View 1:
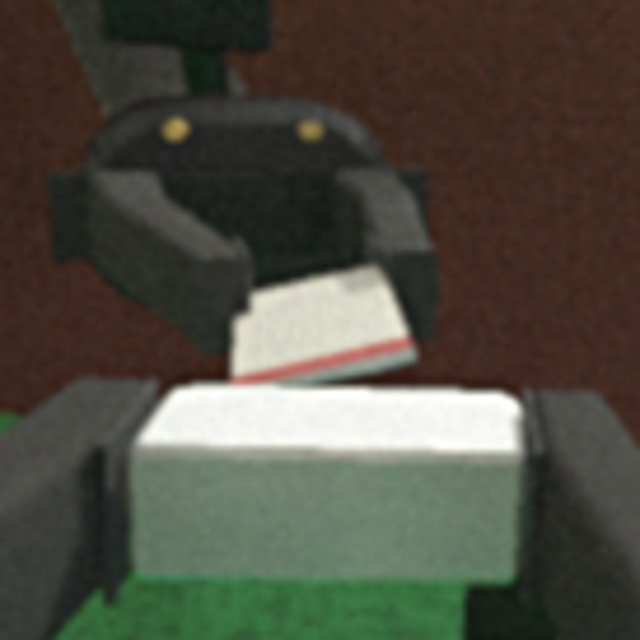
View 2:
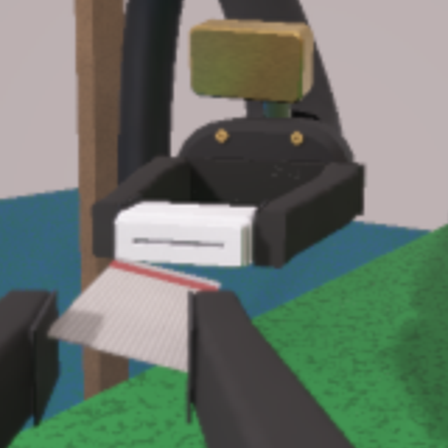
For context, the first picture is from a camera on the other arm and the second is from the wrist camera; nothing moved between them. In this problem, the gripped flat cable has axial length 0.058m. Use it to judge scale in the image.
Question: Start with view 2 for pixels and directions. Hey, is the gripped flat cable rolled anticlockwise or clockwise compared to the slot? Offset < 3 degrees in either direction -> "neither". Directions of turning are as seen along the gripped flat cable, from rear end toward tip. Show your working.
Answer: Across its tip, its midline runs from [119, 258] to [218, 283]
Matched to the slot, that would run from [118, 270] to [220, 272]
So it's rolled about 14° clockwise
Final answer: clockwise
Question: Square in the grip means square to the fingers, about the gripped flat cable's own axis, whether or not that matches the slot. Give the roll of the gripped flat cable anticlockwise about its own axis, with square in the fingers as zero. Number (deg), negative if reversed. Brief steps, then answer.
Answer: Across its tip, its midline runs from [119, 258] to [218, 283]
Square in the fingers, that would run from [118, 269] to [220, 273]
So it's rolled about 13° clockwise
Final answer: -13
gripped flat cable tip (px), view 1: [325, 379]
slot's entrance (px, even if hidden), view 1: [348, 436]
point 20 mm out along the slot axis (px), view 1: [361, 385]
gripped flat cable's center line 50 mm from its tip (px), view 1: [311, 293]
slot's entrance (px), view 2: [177, 243]
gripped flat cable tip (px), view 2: [169, 271]
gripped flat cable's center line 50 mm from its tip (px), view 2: [127, 338]
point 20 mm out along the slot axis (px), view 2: [155, 260]
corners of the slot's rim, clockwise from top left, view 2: [132, 238], [224, 243], [224, 248], [132, 243]
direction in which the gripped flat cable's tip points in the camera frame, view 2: [0.00, -0.18, 0.98]
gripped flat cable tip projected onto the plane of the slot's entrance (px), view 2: [196, 248]
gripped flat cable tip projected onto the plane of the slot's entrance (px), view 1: [302, 443]
